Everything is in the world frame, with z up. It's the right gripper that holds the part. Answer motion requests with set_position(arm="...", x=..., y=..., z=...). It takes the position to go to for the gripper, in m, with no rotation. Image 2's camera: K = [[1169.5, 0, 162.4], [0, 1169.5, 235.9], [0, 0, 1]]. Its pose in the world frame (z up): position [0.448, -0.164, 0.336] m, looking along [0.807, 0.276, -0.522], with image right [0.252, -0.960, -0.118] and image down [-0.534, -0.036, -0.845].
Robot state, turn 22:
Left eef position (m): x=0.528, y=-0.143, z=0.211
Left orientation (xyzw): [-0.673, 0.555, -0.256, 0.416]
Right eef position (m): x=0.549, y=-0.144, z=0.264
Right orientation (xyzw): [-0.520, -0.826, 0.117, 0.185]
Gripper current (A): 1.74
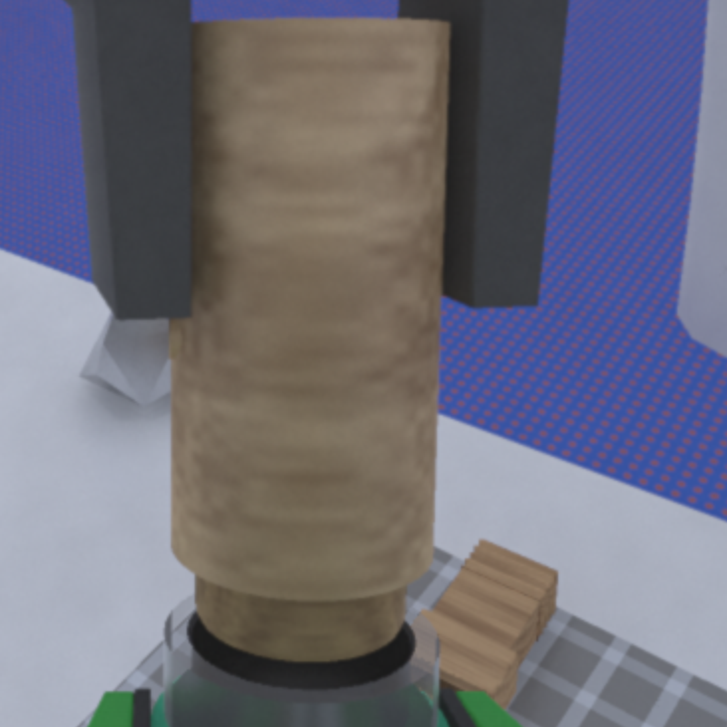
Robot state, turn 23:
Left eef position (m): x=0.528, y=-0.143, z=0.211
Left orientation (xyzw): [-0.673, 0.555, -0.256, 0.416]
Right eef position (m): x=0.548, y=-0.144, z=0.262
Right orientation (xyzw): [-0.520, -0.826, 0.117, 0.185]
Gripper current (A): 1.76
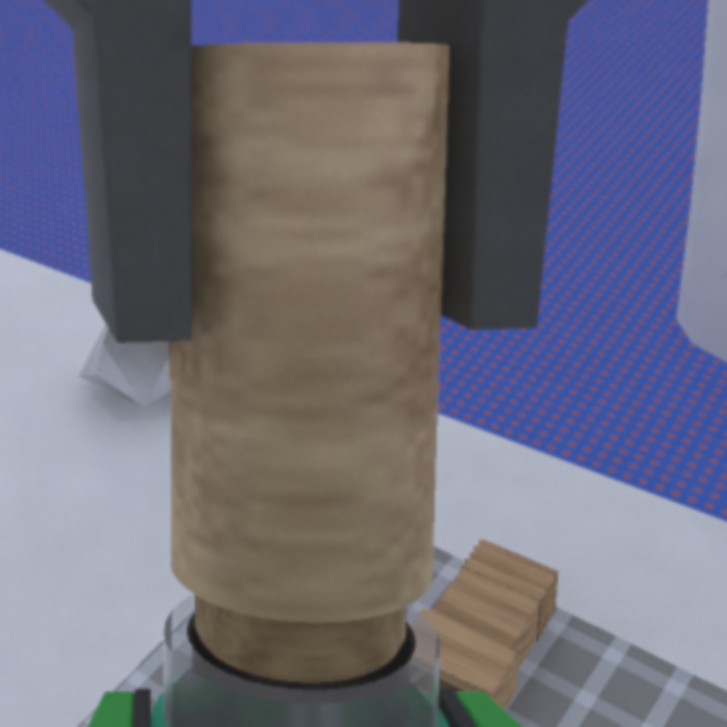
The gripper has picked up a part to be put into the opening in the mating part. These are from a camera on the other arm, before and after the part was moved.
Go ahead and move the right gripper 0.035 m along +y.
set_position(arm="right", x=0.548, y=-0.109, z=0.262)
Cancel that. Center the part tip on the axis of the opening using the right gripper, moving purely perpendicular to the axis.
set_position(arm="right", x=0.548, y=-0.144, z=0.262)
